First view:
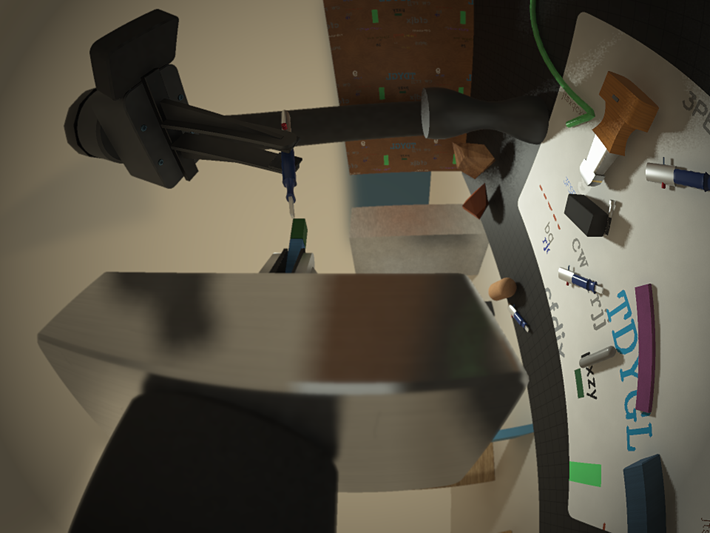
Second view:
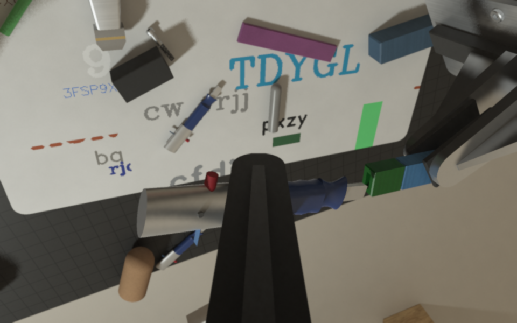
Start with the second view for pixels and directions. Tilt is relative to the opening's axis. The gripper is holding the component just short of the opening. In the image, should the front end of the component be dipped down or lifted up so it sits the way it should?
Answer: up
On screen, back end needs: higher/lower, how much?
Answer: Lower, 5°
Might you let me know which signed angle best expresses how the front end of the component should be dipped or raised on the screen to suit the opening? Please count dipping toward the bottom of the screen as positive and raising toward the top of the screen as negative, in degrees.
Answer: -5°
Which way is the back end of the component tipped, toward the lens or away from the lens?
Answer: Toward the lens
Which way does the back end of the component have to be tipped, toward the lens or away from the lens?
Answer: Away from the lens
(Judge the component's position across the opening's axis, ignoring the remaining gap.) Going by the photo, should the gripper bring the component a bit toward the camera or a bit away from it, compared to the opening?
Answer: A bit away from the camera, 3.7 mm.
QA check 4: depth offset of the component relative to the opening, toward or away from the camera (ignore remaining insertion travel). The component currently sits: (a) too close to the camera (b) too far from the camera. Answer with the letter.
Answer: a
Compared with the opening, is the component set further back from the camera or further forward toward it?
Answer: Further forward
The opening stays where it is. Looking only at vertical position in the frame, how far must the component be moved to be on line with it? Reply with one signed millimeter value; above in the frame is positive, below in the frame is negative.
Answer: +3.0 mm
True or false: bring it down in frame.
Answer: False
